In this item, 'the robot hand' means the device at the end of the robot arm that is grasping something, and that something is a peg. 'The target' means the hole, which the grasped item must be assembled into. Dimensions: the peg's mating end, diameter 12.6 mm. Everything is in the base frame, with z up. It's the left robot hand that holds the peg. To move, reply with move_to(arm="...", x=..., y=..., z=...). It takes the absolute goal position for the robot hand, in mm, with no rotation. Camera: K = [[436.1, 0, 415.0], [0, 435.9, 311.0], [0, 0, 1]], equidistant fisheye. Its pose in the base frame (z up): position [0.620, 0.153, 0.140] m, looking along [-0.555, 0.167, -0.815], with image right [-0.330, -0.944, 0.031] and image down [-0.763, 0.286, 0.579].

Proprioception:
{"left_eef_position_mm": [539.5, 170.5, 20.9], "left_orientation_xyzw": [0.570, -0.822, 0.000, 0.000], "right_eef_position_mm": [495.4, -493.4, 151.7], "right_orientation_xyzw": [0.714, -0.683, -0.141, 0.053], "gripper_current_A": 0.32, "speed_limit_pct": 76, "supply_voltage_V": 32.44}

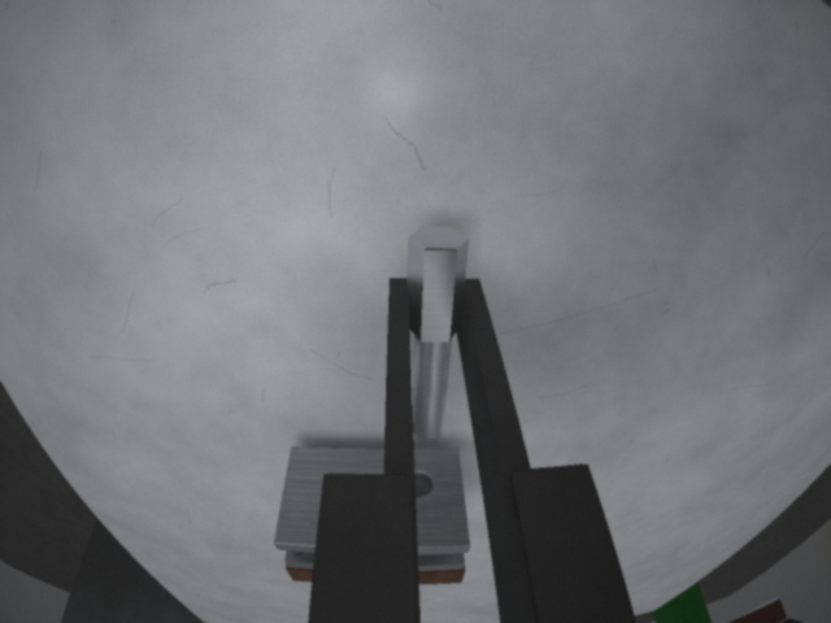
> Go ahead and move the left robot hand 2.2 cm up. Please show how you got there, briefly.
Now at [539.5, 170.5, 20.9]
Move by [0.0, 0.0, 22.0]
x: 539.5 + 0.0 = 539.5
y: 170.5 + 0.0 = 170.5
z: 20.9 + 22.0 = 42.9
Answer: move_to(arm="left", x=539.5, y=170.5, z=42.9)

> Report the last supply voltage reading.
32.44 V

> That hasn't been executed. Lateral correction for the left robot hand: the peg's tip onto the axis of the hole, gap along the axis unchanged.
move_to(arm="left", x=540.5, y=173.2, z=26.4)
